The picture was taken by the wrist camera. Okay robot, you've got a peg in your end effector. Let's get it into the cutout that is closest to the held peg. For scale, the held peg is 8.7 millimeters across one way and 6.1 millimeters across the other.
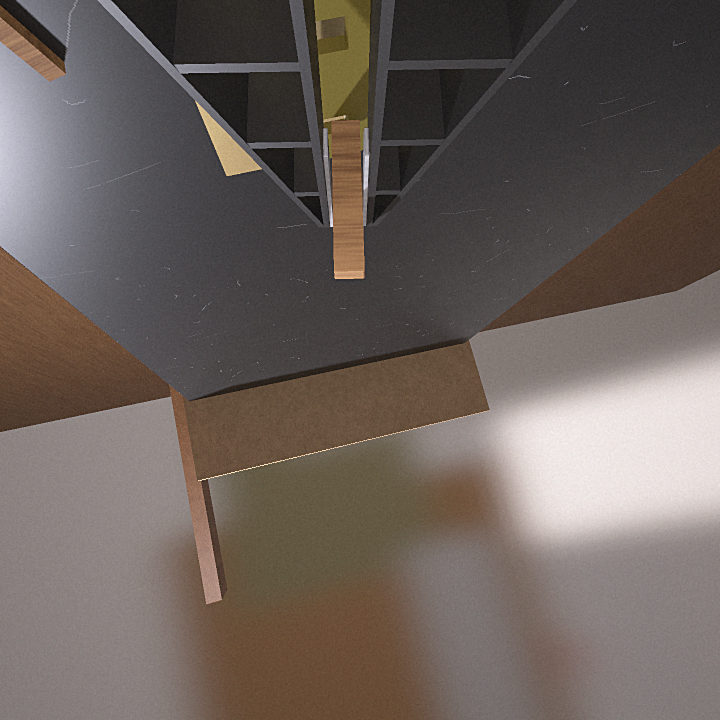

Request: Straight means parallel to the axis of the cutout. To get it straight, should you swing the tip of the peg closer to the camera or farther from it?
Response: closer
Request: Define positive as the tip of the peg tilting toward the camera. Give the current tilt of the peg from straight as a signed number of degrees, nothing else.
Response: -4
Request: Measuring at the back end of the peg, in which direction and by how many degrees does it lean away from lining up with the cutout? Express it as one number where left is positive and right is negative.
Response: +12°
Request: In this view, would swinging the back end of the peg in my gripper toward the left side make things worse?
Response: Yes
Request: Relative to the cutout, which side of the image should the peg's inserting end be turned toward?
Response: Left
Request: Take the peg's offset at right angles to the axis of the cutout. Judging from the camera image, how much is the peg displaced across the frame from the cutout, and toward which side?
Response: 3.7 mm toward the right
